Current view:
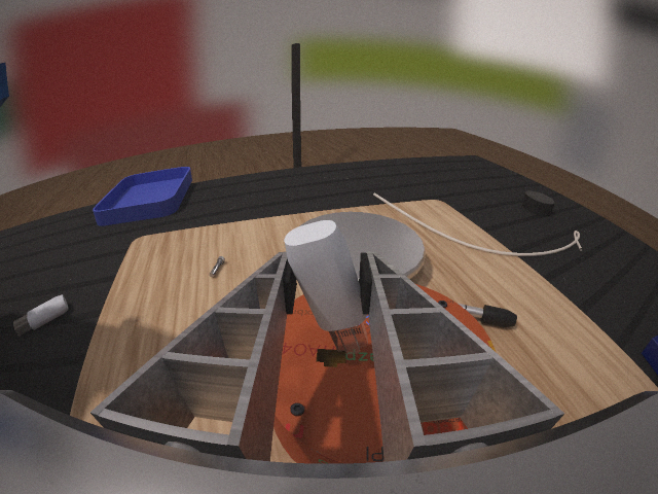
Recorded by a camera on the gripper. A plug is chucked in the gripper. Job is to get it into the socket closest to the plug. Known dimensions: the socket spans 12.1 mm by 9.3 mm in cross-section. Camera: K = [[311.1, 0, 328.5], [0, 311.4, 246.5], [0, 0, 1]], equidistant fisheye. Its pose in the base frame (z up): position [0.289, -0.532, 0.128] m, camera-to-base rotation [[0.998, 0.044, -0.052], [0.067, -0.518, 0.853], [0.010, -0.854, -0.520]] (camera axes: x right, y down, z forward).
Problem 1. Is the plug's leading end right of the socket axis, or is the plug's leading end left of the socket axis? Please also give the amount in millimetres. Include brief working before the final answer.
Lower end at (352, 342), socket at (331, 355)
Gap along the axis ≈ 11.7 mm
Pushed straight in, it lands at (351, 361)
Its miss has a component of 20.1 px right
Scale that way ≈ 2.45 px/mm
Offset = 20.1 / 2.45 = 8.2 mm
Final answer: Right, 8.2 mm

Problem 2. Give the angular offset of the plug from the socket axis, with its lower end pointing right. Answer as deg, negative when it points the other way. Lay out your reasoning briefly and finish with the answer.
Lower end at (352, 342)
50 mm back along its center line: (310, 235)
If it were straight, that would be at (362, 224)
The difference has a component of 51.0 px left
At about 3.56 px/mm, that's 51.0 / 3.56 = 14.3 mm
Its top leans asin(14.3 / 50) = 17° that way, so its lower end points right
Final answer: 17

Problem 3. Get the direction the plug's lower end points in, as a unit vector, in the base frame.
[0.29, 0.08, -0.95]

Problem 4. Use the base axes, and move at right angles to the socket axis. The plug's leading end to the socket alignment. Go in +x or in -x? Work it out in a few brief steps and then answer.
Move right ≈ -8.2 mm, along [1.00, -0.01, 0.00]
Move away from the camera ≈ 2.2 mm, along [0.01, 1.00, 0.00]
x: -8.2 × 1.0 + 2.2 × 0.01 = -8.2 mm
Final answer: -x

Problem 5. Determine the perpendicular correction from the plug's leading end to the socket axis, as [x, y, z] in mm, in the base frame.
[-8.2, 2.2, 0.0]

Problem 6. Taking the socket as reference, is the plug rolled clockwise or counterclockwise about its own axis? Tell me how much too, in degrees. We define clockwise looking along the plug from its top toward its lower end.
Counterclockwise, 4°

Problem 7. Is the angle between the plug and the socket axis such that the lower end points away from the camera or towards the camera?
Away

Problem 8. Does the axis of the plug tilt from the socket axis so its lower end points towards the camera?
No

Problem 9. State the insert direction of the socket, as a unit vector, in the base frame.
[0.00, 0.00, -1.00]

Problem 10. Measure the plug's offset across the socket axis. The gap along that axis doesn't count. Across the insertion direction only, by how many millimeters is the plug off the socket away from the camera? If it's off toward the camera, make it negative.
-2.2 mm

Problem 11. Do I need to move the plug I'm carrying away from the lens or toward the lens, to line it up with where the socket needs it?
I need to move it away from the lens.
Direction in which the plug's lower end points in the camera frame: [0.28, 0.79, 0.55]
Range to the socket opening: 13.0 cm
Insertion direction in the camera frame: [-0.01, 0.85, 0.52]
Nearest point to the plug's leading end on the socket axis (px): (331, 337)
